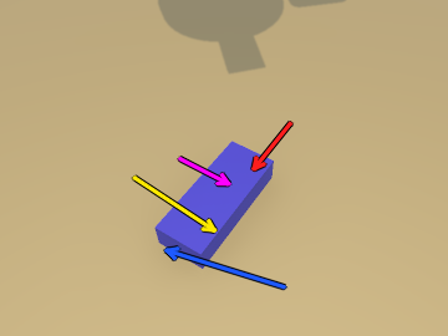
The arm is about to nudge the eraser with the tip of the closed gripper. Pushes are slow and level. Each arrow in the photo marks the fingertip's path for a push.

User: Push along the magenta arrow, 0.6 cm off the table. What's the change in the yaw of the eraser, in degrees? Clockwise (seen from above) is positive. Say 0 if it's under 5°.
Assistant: 23

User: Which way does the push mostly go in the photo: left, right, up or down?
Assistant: right

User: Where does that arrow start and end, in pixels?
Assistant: From (180, 158) to (228, 183)
